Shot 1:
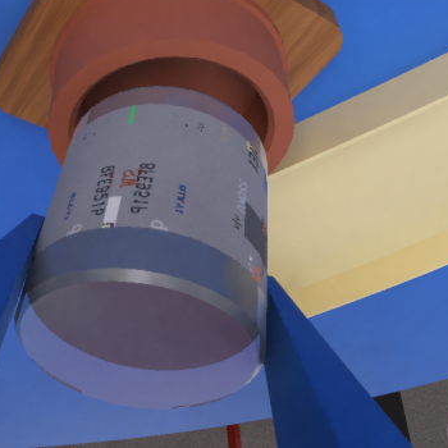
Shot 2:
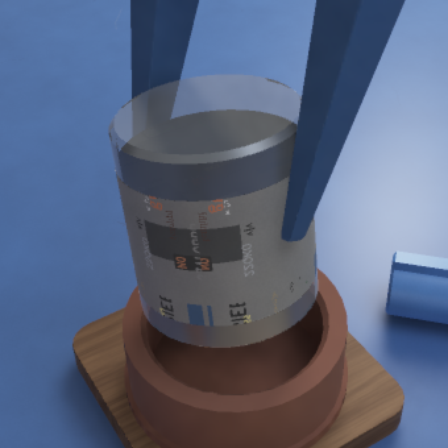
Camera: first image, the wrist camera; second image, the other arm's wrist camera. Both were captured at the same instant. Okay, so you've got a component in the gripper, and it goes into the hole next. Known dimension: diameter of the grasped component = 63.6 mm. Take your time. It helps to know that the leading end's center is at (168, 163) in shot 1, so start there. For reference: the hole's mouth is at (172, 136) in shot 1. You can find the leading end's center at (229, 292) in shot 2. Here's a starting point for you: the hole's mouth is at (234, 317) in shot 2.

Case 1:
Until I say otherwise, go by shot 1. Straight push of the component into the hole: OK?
No. Tilt the component's tail end 8° to the right and 7° away from the viewer, pivoting on its leading end. Shift the component 2 mm to the right. Then slide it straight in.
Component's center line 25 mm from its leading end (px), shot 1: (158, 219)
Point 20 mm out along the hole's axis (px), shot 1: (174, 182)
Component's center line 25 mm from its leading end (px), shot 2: (222, 234)
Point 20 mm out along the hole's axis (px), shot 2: (233, 279)
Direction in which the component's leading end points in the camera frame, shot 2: [0.10, 0.86, 0.50]
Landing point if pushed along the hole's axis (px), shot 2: (230, 315)
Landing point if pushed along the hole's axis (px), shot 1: (166, 135)
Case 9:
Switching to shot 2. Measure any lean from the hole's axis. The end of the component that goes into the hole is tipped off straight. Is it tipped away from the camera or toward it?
toward
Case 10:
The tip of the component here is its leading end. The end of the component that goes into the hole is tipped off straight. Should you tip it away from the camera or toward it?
away
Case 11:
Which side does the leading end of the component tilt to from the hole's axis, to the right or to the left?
Right
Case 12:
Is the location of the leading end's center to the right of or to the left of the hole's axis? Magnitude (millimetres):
1 mm left
